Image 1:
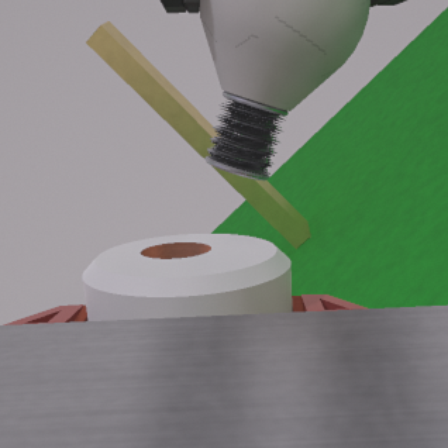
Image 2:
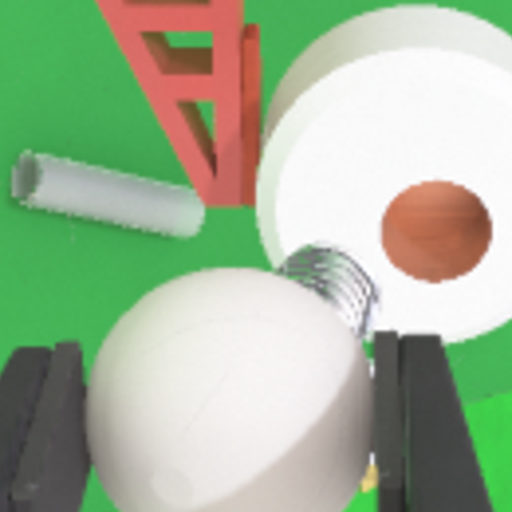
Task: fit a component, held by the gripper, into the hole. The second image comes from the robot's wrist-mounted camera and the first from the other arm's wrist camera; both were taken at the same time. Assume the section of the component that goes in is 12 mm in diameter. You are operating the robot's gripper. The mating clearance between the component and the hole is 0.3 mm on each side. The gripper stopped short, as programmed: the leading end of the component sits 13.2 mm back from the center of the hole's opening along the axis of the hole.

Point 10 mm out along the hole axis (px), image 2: (439, 270)
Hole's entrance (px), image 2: (436, 232)
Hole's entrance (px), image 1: (176, 250)
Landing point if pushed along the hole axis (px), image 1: (240, 245)
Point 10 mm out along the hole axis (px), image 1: (171, 193)
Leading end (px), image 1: (236, 170)
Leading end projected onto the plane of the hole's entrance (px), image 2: (333, 240)
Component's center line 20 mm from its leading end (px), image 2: (262, 376)
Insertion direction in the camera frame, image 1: [0.04, 0.93, 0.35]
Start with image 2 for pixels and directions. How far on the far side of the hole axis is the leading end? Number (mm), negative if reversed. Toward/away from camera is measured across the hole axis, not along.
+0.5
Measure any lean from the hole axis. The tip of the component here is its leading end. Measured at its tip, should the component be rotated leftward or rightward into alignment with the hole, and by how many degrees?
Leftward, 19°
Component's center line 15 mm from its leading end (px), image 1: (261, 82)
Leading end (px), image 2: (331, 291)
